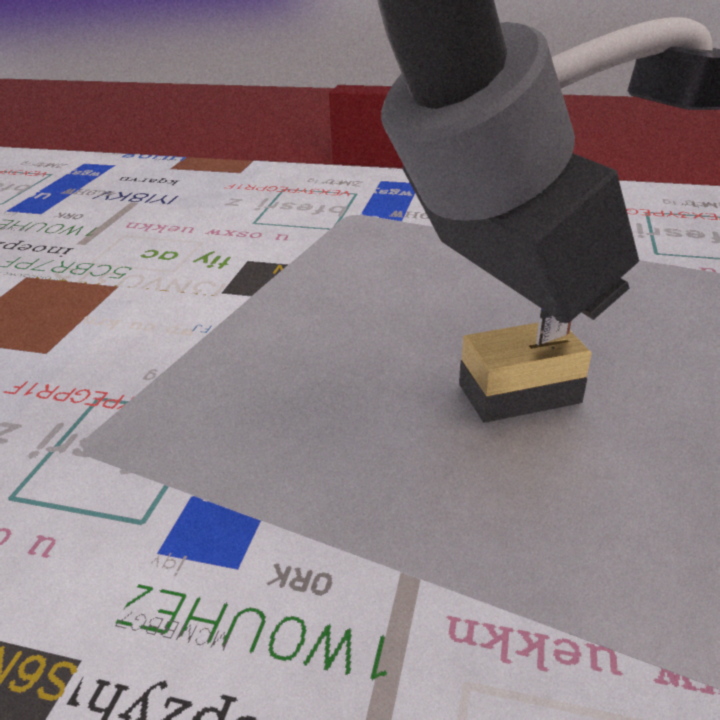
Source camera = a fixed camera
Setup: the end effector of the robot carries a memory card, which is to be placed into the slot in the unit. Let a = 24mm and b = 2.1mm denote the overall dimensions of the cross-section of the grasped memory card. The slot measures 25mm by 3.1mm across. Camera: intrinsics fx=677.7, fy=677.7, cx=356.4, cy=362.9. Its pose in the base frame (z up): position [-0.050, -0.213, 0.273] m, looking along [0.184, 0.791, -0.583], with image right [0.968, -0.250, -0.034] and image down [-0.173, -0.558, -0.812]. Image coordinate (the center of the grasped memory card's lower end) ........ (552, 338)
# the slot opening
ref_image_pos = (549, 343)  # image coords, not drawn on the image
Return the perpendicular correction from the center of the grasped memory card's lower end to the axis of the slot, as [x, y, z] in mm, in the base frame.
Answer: [-1.9, 0.0, 0.0]

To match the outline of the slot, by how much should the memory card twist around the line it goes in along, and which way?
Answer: Clockwise, 13.4°.

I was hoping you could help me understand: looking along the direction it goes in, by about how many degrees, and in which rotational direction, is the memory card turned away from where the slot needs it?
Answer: 13.4° counterclockwise

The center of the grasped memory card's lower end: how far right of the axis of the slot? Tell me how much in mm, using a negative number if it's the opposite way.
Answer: 2

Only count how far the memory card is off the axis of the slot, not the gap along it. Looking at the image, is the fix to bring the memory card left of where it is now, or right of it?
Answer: The fix is to bring it left.

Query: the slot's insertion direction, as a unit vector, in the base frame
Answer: [0.00, 0.00, -1.00]

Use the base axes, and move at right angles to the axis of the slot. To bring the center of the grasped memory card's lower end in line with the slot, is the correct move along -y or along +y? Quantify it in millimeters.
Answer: 0 mm

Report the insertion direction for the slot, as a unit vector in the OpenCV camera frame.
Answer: [0.03, 0.81, 0.58]

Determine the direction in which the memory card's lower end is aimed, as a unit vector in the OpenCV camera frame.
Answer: [0.03, 0.81, 0.58]

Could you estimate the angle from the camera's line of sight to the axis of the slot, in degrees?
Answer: 56.8°

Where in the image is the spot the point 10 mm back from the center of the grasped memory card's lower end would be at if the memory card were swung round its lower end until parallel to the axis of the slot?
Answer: (555, 324)

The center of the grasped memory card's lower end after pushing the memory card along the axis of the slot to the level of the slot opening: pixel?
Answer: (552, 343)
